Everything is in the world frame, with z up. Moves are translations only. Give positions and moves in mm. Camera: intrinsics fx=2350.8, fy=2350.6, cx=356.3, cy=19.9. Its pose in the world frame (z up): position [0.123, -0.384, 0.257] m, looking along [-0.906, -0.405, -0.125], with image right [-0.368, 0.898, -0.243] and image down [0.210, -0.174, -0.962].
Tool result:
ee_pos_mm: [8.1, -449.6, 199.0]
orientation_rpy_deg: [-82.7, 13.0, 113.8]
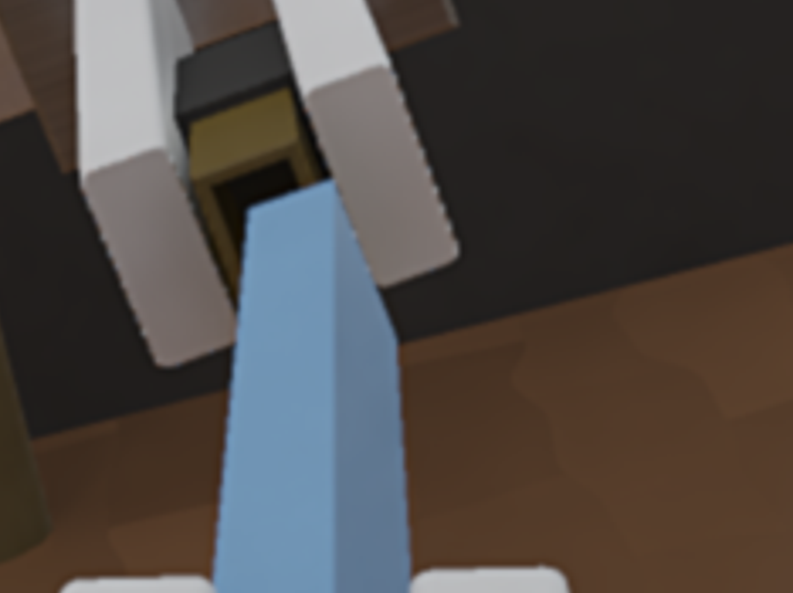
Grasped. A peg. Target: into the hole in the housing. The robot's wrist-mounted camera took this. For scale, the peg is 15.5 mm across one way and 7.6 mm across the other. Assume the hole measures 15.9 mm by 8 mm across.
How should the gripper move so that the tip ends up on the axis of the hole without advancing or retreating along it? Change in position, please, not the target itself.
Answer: [1.5, -3.5, -2.1]
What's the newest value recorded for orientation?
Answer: [-82.7, 13.0, 113.8]
